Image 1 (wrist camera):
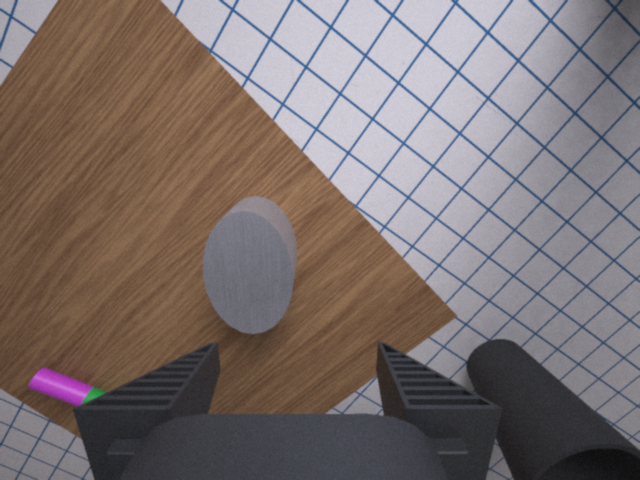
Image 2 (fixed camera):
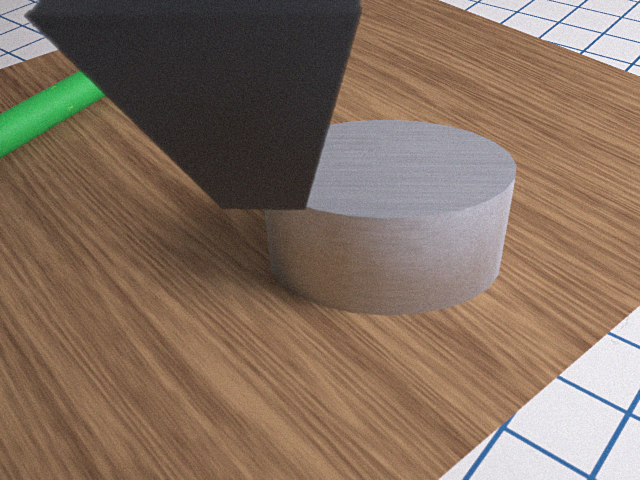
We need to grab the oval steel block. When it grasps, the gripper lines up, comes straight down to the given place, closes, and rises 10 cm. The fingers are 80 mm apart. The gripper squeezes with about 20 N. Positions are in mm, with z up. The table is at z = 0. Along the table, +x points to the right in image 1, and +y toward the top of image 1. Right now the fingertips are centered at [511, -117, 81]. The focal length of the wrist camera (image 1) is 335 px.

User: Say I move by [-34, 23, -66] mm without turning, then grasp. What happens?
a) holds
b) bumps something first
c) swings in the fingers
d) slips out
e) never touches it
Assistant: a
